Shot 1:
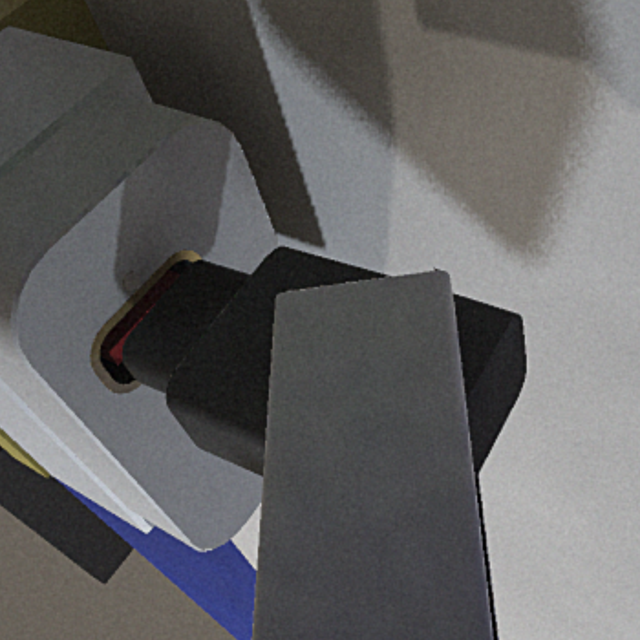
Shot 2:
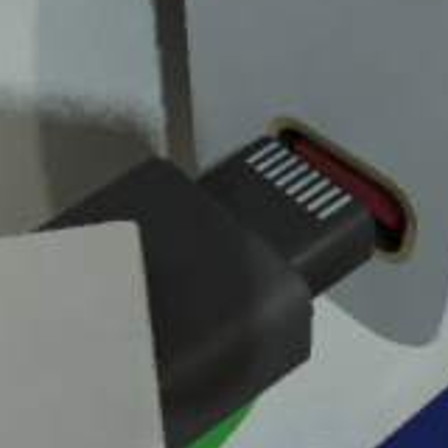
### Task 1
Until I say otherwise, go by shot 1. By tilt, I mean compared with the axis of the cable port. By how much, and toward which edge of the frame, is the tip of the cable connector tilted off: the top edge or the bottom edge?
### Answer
3.4° toward the bottom edge

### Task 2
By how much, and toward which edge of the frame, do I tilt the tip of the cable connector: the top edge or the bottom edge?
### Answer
3.4° toward the top edge

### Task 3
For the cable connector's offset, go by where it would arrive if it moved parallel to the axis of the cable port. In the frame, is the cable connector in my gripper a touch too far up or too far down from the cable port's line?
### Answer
up
